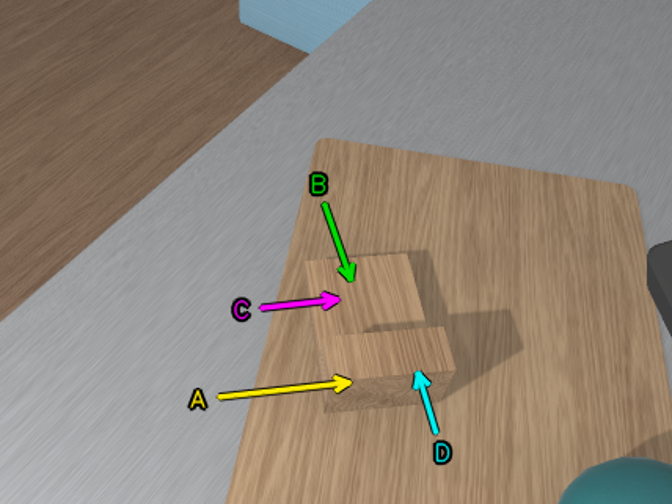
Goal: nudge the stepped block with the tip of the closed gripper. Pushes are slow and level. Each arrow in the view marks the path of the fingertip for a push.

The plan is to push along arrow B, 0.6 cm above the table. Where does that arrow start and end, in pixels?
From (324, 204) to (350, 279)

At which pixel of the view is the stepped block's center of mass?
(373, 339)

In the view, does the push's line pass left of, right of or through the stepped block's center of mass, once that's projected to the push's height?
Through it

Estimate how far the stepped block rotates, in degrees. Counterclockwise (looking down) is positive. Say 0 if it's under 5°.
0
